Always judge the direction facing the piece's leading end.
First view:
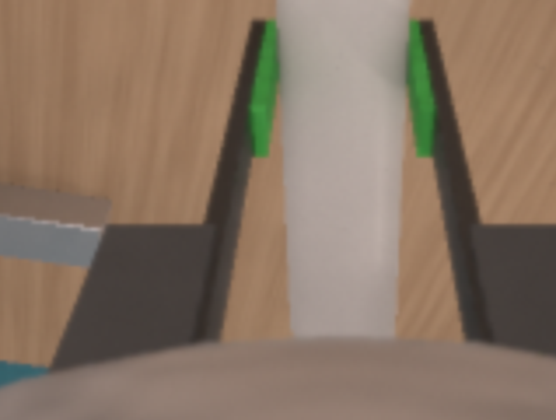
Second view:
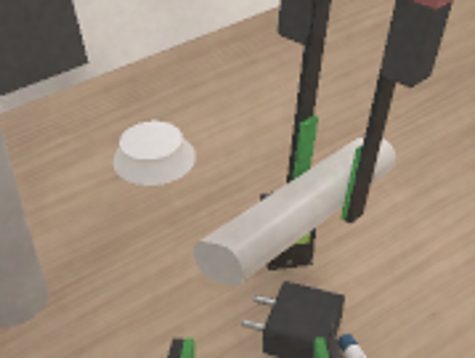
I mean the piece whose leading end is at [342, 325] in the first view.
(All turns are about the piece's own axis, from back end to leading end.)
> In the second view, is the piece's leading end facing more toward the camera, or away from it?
Toward

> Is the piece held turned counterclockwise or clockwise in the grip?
Counterclockwise

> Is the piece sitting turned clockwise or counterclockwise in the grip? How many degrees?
Counterclockwise, 20°
